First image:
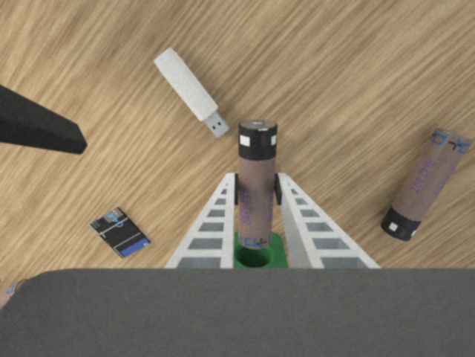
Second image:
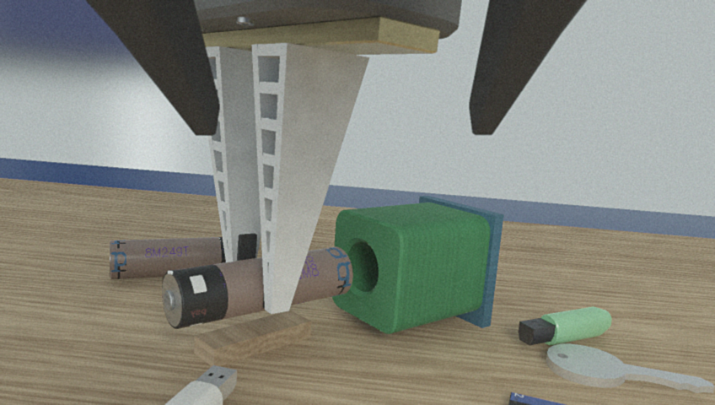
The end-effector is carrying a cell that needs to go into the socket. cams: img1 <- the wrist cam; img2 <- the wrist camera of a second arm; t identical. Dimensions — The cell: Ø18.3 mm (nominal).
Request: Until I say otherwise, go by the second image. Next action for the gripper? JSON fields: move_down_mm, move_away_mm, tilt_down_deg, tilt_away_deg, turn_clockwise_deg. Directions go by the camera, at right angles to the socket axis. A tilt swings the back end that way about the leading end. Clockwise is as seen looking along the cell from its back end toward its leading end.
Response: {"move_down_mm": 0.1, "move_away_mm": -0.2, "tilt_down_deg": 0, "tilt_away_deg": 0, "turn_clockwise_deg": 0}
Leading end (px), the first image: (254, 239)
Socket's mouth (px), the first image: (253, 253)
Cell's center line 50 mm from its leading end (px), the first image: (257, 154)
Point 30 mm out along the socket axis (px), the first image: (255, 207)
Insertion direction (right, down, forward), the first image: [0.00, 0.90, 0.43]
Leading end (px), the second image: (338, 270)
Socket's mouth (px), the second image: (359, 267)
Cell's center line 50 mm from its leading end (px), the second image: (216, 292)
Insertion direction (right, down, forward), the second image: [0.78, -0.06, 0.62]
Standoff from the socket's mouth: 10 mm
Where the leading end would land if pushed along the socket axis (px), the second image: (358, 267)
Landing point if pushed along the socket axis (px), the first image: (254, 253)
